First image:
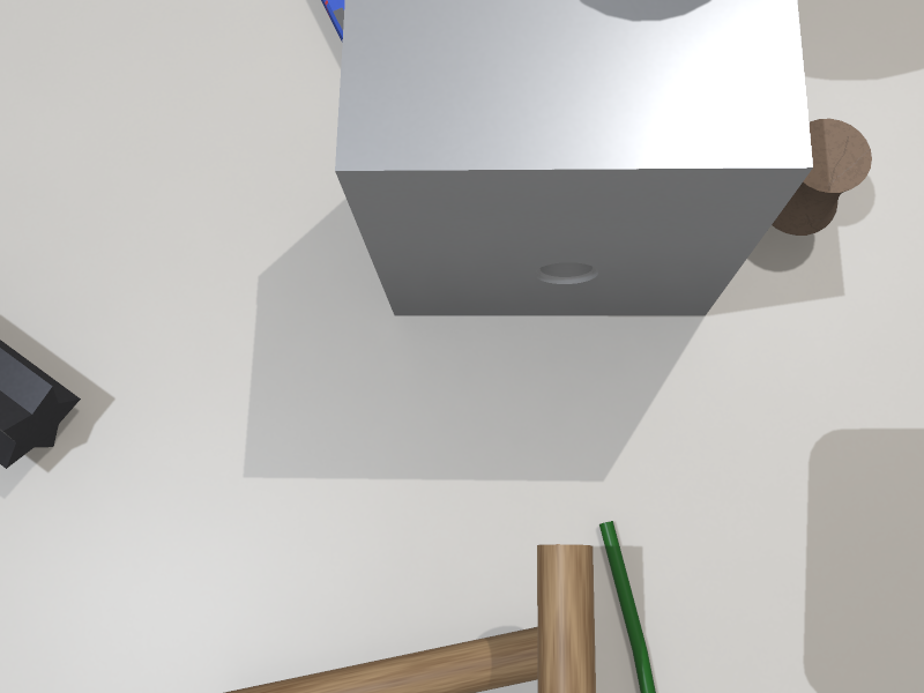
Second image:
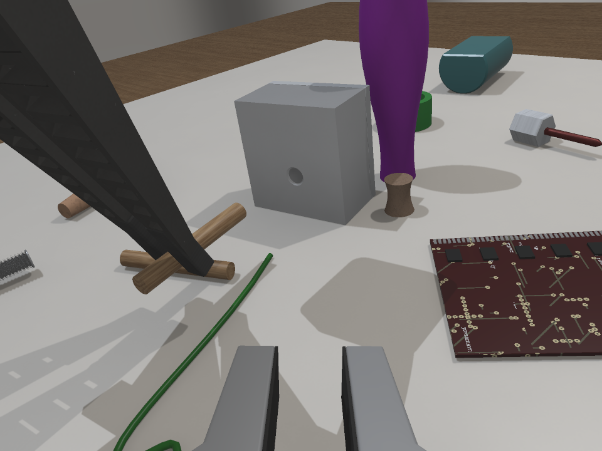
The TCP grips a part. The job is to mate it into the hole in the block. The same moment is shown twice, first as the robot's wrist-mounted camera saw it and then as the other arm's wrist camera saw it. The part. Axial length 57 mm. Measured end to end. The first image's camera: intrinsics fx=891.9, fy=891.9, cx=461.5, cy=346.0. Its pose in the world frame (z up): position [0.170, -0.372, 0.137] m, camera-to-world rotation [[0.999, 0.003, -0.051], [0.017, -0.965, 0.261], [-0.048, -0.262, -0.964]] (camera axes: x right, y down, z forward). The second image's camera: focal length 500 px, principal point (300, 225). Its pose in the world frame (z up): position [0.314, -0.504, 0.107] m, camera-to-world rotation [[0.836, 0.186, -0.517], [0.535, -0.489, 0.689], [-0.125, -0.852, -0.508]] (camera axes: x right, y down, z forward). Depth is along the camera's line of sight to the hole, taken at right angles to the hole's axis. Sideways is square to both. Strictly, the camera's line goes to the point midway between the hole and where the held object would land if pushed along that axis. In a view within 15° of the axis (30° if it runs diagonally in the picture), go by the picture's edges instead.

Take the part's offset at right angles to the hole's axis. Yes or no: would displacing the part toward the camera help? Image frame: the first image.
No

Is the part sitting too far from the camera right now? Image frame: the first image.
No

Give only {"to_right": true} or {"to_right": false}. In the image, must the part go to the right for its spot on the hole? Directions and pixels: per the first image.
{"to_right": true}
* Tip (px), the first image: (564, 545)
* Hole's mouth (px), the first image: (566, 273)
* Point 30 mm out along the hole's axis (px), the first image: (569, 463)
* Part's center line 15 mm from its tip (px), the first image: (566, 656)
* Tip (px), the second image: (239, 210)
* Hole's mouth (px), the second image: (294, 176)
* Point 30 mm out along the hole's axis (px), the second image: (258, 204)
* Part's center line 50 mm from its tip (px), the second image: (154, 274)
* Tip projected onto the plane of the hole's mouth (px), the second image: (292, 170)
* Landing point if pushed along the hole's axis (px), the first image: (561, 267)

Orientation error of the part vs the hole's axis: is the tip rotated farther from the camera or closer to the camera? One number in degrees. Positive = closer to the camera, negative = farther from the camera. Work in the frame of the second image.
0.0

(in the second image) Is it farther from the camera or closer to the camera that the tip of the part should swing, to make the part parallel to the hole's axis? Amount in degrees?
0.0°
